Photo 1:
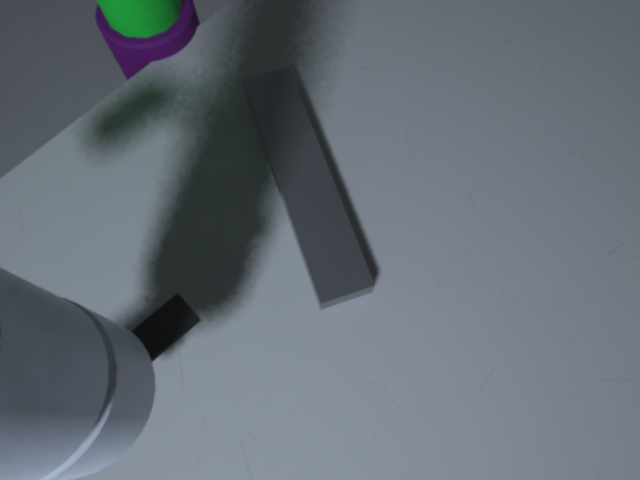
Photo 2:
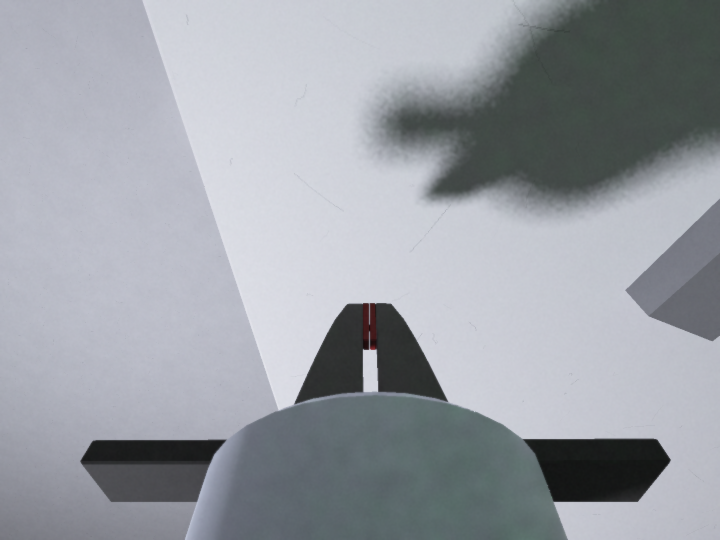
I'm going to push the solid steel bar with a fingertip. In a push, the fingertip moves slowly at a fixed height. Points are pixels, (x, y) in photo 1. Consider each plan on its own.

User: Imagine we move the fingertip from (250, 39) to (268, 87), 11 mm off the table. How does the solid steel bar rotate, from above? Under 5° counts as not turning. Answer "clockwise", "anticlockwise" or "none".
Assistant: none

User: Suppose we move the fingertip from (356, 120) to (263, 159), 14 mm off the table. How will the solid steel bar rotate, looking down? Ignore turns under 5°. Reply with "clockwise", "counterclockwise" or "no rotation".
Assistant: counterclockwise

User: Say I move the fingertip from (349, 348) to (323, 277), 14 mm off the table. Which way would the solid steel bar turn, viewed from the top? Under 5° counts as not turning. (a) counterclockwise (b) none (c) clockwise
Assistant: b
